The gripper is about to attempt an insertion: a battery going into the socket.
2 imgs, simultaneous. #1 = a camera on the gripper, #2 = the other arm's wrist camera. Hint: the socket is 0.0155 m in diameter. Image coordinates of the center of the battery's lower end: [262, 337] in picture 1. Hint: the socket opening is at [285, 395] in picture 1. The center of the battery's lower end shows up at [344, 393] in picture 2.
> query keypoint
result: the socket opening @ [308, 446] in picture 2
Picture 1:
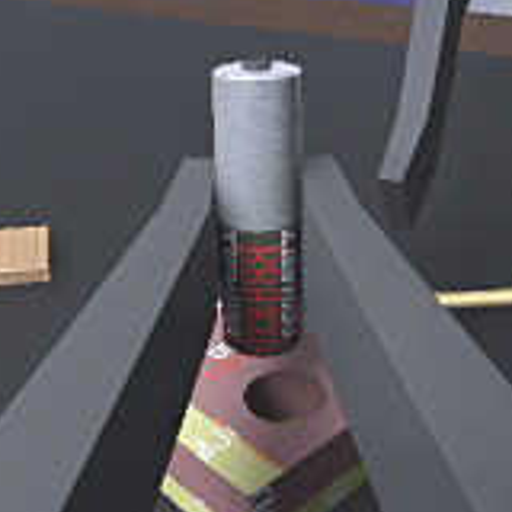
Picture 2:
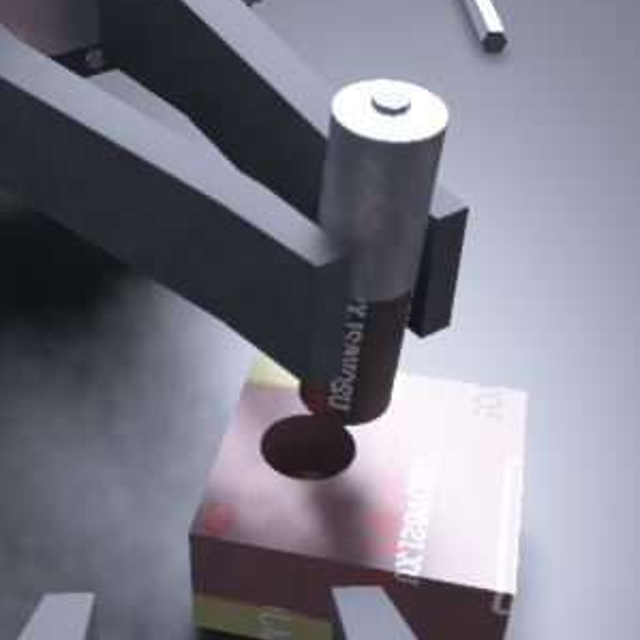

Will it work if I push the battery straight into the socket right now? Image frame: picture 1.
No. Swing the battery's back end 6° nearer to the camera, pivoting on its tip. Shift the battery 4 mm to the right and 3 mm nearer to the camera. Then guide it straight in.
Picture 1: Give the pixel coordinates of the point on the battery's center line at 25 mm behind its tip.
[259, 213]
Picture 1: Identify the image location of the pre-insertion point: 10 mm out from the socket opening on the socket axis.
[285, 356]
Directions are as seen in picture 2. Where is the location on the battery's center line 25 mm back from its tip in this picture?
[364, 267]
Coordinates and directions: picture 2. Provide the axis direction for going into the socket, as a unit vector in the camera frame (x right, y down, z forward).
[0.03, 0.78, 0.62]
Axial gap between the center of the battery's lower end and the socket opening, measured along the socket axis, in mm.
12 mm
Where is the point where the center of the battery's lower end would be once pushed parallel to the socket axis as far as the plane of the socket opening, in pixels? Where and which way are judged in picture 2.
[340, 448]
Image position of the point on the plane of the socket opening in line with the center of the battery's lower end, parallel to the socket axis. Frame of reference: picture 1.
[263, 384]
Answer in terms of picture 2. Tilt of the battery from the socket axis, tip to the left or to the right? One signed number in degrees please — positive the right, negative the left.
-3
